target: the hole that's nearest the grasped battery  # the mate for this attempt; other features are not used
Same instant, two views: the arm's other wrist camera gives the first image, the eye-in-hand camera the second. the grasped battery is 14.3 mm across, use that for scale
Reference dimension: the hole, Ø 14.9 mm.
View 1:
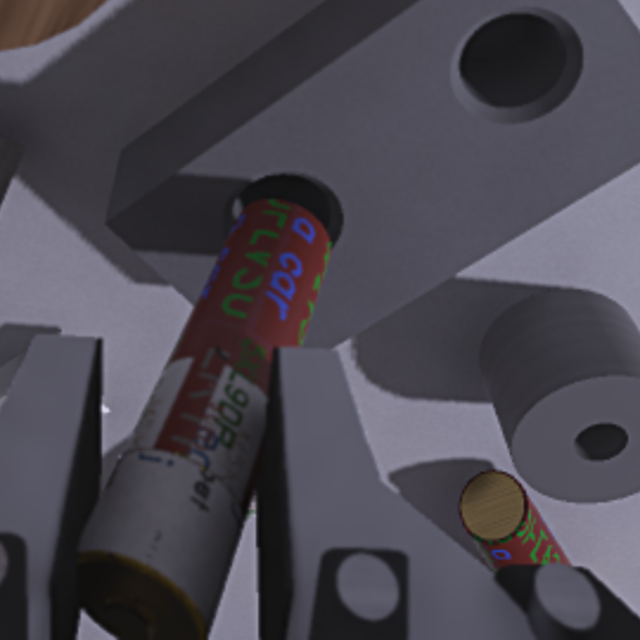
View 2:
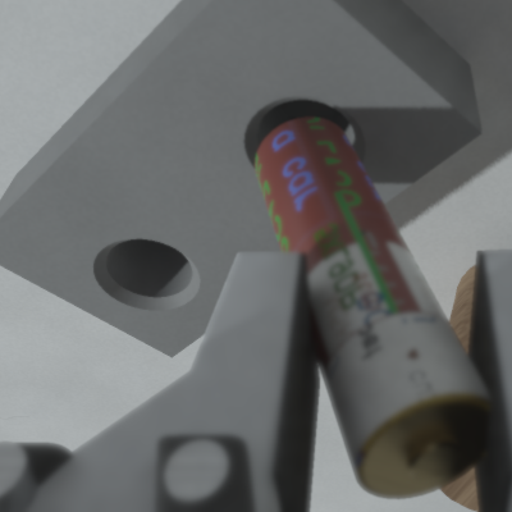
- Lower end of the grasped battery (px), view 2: [303, 158]
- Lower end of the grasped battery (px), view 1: [283, 237]
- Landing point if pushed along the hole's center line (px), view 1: [282, 223]
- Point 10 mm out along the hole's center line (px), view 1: [286, 269]
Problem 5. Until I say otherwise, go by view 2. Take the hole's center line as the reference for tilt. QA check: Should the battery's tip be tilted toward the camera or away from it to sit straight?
The tip should be tilted 7.9° toward the camera.
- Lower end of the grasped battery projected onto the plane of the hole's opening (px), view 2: [305, 145]
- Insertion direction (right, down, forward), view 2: [0.00, -0.60, 0.80]
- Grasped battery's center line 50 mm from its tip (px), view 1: [133, 609]
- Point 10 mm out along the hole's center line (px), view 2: [298, 190]
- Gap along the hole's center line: 3.1 mm
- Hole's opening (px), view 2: [305, 146]
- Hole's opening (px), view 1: [282, 222]
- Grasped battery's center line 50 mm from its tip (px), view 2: [430, 450]
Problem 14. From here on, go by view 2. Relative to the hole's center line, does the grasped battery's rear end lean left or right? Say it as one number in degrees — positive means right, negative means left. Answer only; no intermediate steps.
17.7
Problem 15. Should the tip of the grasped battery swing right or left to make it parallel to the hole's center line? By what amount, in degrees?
Right, 17.7°
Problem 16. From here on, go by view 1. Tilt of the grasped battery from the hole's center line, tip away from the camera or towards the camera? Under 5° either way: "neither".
neither
